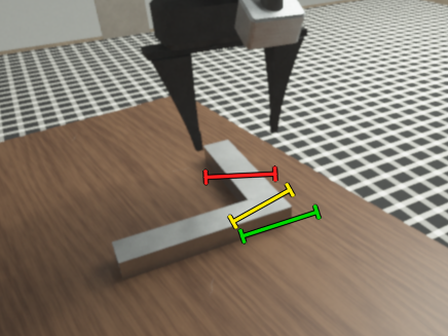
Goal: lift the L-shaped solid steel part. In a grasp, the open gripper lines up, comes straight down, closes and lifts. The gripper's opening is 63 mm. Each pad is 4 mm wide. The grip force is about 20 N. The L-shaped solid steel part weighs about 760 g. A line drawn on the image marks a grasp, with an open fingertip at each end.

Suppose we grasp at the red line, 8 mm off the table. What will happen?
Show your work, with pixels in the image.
Open fingertips: [205, 177] and [275, 173]
Way in: clear.
The fingers overlap it by 8 mm from their tips.
Width at the pads: 29 mm
Once gripped, the pads press on it about 25° from head-on.
Weight: about 760 g
Center of mass: [222, 202], 46 mm horizontally from the middle of where it's gripped
That's more twist than the pads can resist.
Answer: It swings in the fingers, since they grip too far from its center of mass.
